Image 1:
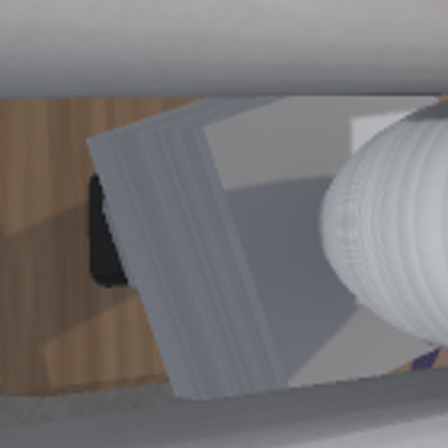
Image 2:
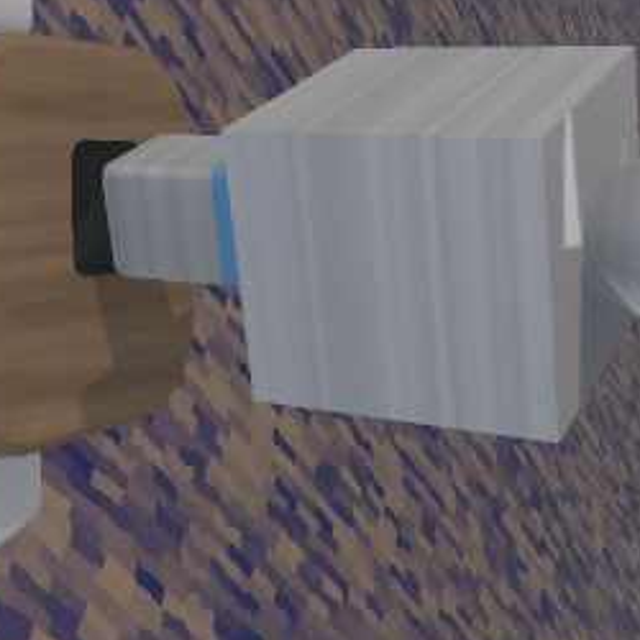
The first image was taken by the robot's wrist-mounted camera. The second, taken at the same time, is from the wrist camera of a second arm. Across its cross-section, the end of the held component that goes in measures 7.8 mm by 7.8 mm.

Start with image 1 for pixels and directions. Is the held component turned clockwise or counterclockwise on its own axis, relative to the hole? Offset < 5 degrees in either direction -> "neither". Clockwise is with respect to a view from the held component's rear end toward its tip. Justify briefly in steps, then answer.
Across its tip, its midline runs from [144, 180] to [177, 276]
Matched to the hole, that would run from [158, 178] to [162, 279]
So it's rolled about 17° counterclockwise
=> Counterclockwise
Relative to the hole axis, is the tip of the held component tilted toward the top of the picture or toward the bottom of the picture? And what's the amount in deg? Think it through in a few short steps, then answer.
Tip at [160, 228]
30 mm back along its center line: [363, 227]
If it were straight, that would be at [385, 232]
The difference has a component of 4.5 px toward the top of the picture
At about 15.53 px/mm, that's 4.5 / 15.53 = 0.3 mm
Its rear end leans asin(0.3 / 30) = 1° that way, so its tip points toward the bottom of the picture
=> Down, 1 degree
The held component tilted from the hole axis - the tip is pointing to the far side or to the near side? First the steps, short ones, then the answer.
If it were straight, the held component would be seen about 27° from end-on
It's seen about 24° from end-on
Its rear end leans 27 - 24 = 3° to the near side, so its tip points to the far side
=> Far side
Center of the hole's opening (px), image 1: [144, 226]
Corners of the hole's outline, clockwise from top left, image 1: [90, 173], [193, 170], [196, 276], [93, 284]
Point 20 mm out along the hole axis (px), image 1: [282, 228]
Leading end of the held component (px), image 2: [137, 203]
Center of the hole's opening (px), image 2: [109, 207]
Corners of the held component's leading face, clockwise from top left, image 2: [98, 165], [159, 130], [174, 238], [115, 279]
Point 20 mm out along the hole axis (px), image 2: [393, 206]
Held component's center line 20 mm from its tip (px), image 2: [427, 221]
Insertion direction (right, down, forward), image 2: [-0.85, 0.01, 0.52]
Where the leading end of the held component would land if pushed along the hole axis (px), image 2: [110, 203]
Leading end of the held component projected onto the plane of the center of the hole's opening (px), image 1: [147, 228]
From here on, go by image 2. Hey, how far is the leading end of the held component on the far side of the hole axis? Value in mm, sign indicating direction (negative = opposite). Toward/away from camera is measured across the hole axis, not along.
0.2
